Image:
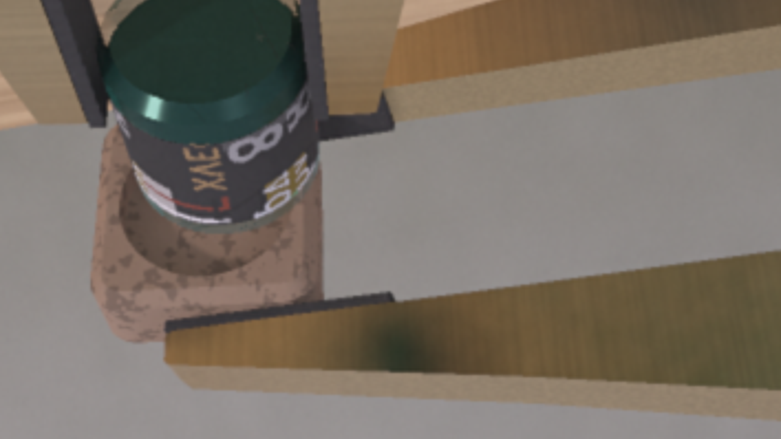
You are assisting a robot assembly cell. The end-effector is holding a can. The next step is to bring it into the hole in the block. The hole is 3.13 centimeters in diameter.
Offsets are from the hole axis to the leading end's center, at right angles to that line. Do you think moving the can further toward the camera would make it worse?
Yes
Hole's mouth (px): (206, 198)
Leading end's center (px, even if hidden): (229, 161)
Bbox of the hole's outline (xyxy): [119, 126, 293, 275]
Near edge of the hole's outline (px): (227, 272)
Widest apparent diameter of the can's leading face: 158 px
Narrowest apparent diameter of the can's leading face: 130 px
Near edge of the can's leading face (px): (248, 225)
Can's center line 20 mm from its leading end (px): (212, 84)
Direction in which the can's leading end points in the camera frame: [-0.01, 0.51, 0.86]
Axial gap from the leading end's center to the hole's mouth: 30 mm
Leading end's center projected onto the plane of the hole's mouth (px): (253, 252)
